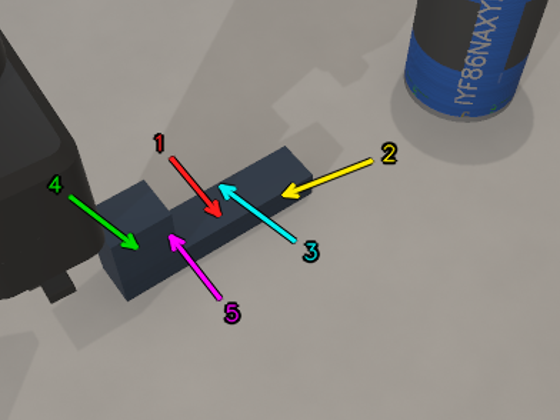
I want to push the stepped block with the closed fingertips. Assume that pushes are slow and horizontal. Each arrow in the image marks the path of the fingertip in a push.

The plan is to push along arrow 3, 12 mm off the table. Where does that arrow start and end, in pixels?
From (294, 240) to (221, 186)

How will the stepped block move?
It slides, and turns counterclockwise by about 30° (seen from above).
